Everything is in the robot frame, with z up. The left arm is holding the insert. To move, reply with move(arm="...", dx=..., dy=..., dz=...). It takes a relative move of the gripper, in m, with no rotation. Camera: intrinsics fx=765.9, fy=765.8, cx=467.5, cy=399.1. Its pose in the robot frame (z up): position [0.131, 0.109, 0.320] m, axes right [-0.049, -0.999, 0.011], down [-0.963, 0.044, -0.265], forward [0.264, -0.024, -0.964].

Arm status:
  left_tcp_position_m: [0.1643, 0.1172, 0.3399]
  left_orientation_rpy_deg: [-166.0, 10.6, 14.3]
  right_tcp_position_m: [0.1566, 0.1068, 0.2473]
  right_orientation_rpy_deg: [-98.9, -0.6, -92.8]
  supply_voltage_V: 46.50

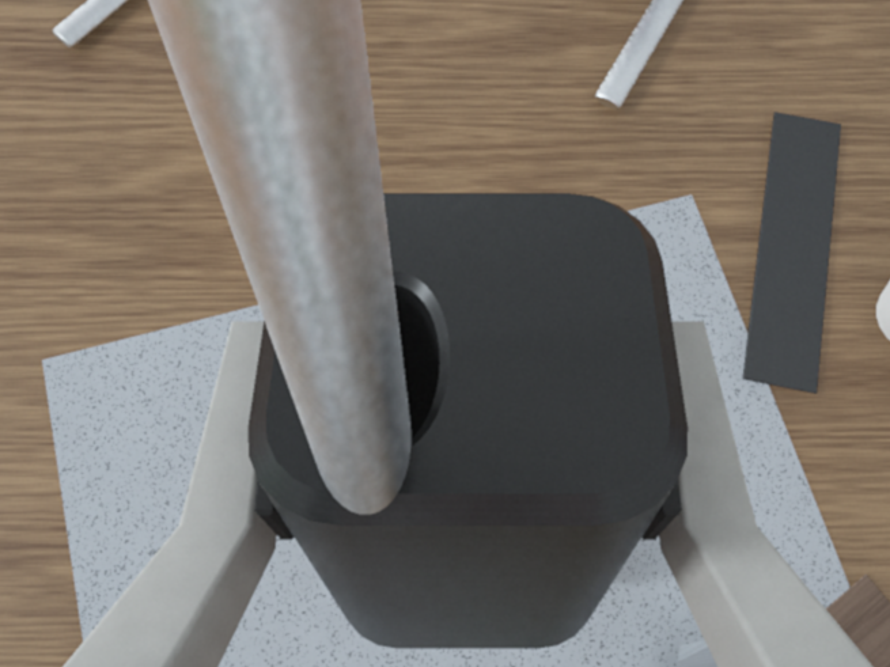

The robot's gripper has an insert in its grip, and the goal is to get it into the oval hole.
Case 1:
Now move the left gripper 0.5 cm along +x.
move(arm="left", dx=0.0050, dy=0.0000, dz=0.0000)
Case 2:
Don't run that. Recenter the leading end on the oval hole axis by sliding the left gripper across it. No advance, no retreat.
move(arm="left", dx=0.0061, dy=-0.0018, dz=-0.0014)
